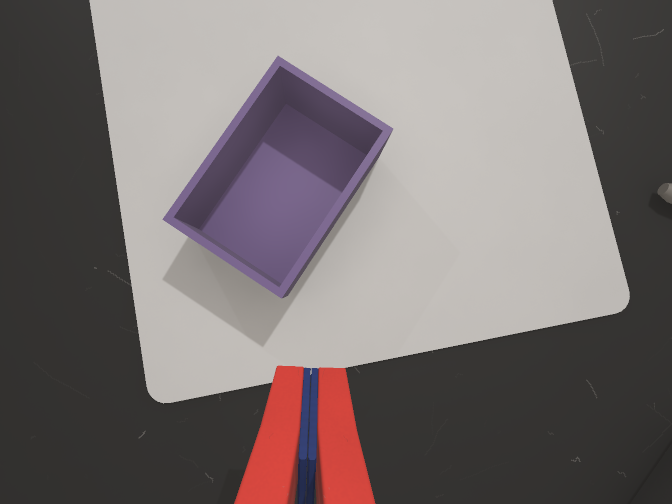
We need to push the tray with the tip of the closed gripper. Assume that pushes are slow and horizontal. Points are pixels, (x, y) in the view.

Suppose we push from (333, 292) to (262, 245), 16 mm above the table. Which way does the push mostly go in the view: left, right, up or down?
left

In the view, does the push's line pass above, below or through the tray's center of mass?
Below it

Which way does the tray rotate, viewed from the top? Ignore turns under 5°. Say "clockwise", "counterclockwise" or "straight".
clockwise
